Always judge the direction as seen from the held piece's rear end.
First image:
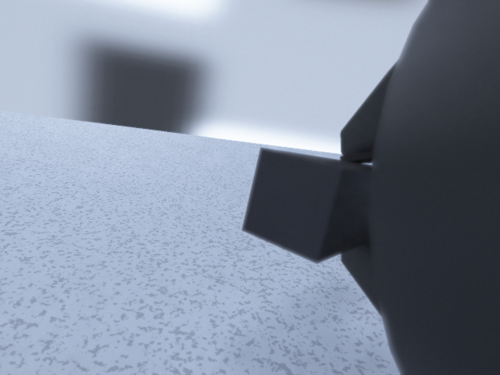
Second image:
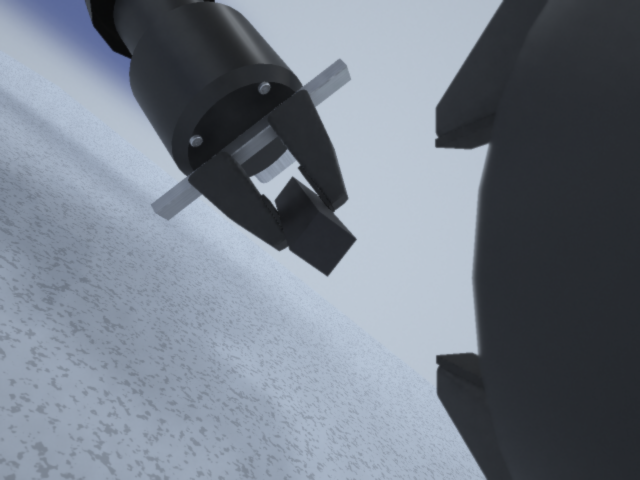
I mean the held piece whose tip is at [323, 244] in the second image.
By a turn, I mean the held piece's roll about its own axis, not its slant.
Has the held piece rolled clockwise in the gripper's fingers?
yes
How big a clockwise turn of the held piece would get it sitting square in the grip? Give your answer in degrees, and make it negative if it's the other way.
-16
